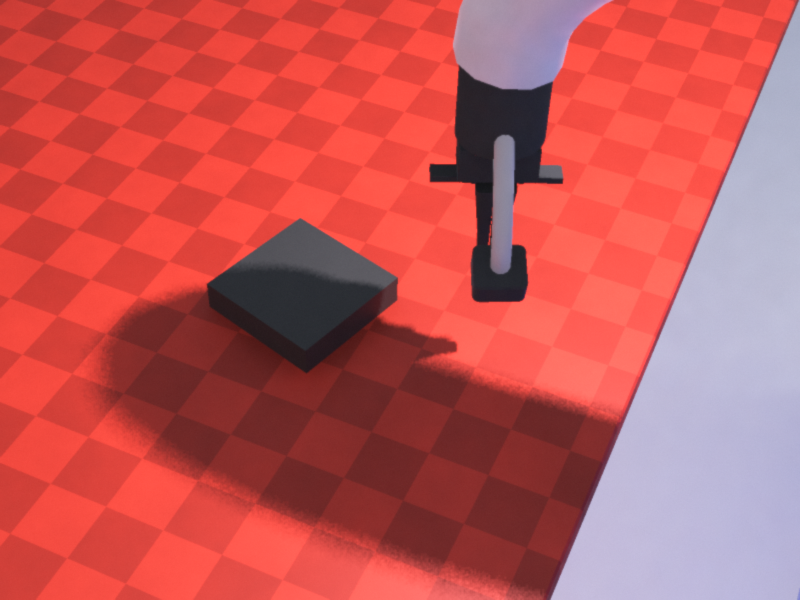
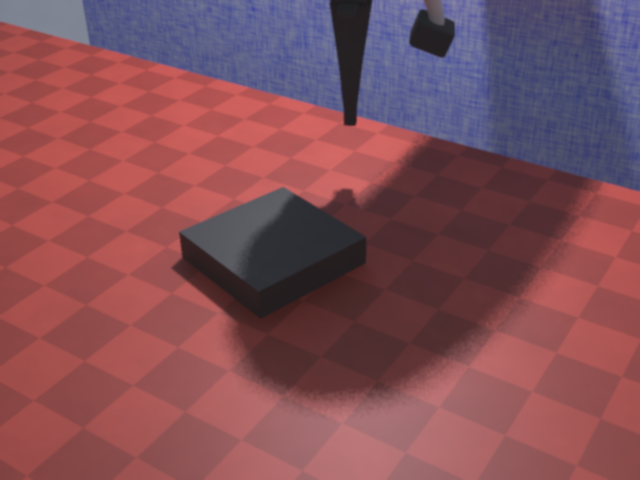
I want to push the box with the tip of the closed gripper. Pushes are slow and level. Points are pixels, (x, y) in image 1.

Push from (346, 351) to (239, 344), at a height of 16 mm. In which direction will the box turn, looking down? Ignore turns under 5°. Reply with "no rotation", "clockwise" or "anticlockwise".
clockwise
